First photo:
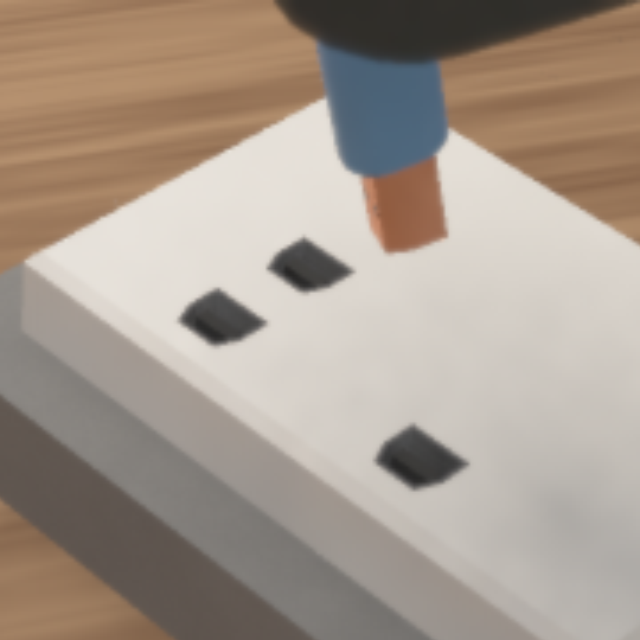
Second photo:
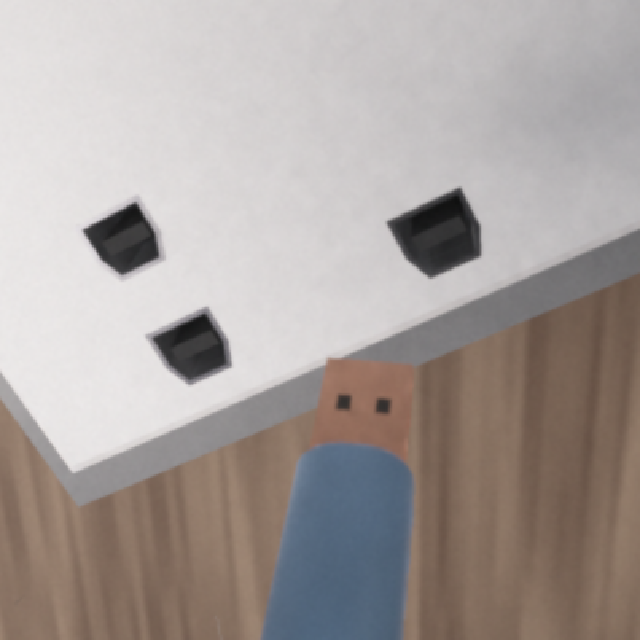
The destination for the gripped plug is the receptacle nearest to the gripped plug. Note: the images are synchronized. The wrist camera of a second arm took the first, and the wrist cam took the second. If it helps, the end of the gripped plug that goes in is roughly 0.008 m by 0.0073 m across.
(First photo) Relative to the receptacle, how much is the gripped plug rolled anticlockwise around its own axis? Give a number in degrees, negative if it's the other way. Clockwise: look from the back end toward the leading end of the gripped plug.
-27.7
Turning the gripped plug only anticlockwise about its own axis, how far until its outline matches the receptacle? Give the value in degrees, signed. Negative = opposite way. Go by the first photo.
27.7
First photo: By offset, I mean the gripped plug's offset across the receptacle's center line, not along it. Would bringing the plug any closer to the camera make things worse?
No
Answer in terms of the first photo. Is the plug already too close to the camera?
No
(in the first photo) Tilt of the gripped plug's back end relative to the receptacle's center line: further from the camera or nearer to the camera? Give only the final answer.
Nearer
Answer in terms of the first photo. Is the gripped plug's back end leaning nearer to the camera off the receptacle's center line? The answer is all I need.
Yes
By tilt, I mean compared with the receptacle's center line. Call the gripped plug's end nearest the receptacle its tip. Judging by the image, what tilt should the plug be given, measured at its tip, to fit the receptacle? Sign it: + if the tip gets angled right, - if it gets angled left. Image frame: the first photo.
-16.3°
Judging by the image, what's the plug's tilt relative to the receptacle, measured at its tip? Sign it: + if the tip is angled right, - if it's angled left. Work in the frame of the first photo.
16.3°
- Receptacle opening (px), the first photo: (417, 459)
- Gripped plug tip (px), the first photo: (407, 231)
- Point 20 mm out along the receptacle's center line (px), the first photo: (444, 335)
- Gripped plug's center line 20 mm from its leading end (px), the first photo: (382, 85)
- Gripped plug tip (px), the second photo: (370, 386)
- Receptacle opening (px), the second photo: (439, 236)
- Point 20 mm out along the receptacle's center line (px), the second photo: (446, 306)
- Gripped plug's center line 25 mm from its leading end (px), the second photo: (335, 626)
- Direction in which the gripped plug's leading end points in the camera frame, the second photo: [0.19, -0.62, 0.76]
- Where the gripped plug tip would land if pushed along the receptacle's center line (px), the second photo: (378, 264)
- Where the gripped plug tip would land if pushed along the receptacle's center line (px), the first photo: (369, 425)
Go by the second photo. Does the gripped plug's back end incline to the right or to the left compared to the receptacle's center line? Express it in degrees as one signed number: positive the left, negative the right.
4.7
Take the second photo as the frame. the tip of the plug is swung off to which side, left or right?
right
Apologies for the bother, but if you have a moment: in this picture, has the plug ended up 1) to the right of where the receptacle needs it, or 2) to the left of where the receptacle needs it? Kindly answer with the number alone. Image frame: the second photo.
2
